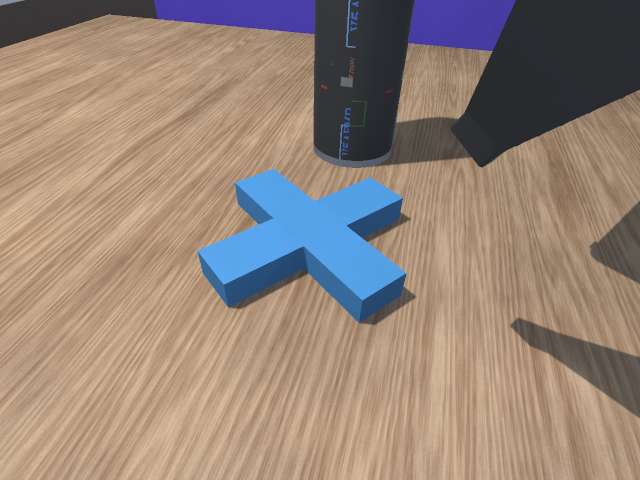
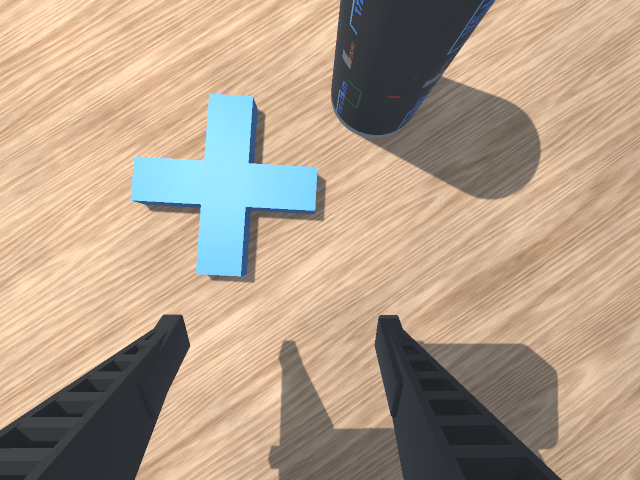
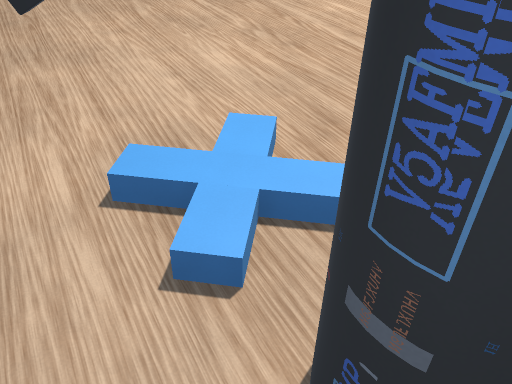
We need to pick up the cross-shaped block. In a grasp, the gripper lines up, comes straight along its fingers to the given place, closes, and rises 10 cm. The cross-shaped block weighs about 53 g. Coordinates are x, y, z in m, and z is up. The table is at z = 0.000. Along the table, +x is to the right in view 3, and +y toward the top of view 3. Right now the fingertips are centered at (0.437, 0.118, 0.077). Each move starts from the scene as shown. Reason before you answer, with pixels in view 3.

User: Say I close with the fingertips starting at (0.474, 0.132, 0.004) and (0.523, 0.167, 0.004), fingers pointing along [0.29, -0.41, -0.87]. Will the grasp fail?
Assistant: Open fingertips: (156, 214) and (279, 167)
Their height above the table: 0.004 m
Way in: a finger hits the cross-shaped block at (272, 133).
Answer: Yes

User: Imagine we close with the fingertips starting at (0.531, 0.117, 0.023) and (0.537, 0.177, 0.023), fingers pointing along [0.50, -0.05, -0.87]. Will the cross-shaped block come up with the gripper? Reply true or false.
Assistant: Open fingertips: (311, 204) and (311, 121)
Their height above the table: 0.023 m
Way in: clear.
Between the pads: nothing. They close 0.007 m short of it.
Answer: false

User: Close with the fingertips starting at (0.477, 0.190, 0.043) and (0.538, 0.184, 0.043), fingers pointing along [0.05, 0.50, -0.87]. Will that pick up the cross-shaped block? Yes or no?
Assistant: Open fingertips: (178, 64) and (316, 72)
Their height above the table: 0.043 m
Way in: clear.
Between the pads: nothing. They close 0.030 m short of it.
Answer: No
